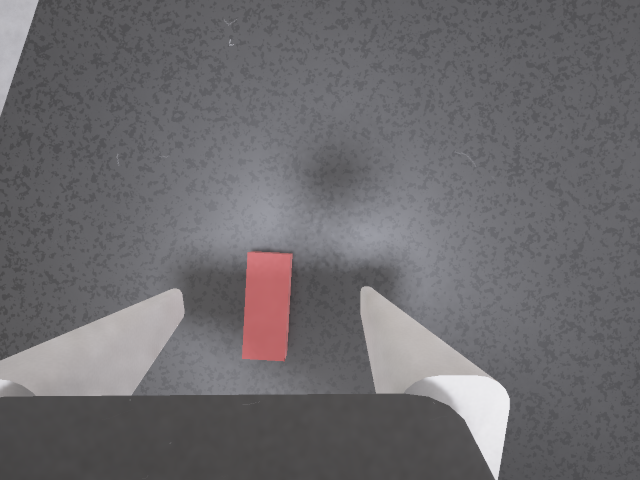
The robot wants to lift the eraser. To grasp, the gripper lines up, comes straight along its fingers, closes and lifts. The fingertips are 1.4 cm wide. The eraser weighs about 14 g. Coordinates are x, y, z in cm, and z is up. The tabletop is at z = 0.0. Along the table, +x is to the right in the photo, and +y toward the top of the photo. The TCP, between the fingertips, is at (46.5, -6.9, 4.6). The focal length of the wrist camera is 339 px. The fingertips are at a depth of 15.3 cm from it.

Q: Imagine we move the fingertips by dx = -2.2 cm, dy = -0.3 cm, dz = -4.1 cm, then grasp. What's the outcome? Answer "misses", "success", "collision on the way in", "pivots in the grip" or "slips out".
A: success

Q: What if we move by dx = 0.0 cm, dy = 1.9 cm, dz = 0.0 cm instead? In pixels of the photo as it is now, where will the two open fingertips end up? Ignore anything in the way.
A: (183, 261) and (360, 258)

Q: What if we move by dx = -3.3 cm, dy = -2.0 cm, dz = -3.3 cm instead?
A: (148, 326) and (293, 324)

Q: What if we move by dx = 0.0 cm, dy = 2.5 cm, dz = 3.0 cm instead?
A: (149, 249) and (369, 246)

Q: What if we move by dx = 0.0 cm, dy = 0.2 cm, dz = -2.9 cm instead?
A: (206, 287) and (355, 285)

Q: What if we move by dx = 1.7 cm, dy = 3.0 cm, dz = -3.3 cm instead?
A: (238, 235) and (385, 233)

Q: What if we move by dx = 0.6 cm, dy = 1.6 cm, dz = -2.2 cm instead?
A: (212, 262) and (367, 260)

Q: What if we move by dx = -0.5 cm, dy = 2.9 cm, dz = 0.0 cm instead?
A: (171, 237) and (348, 235)
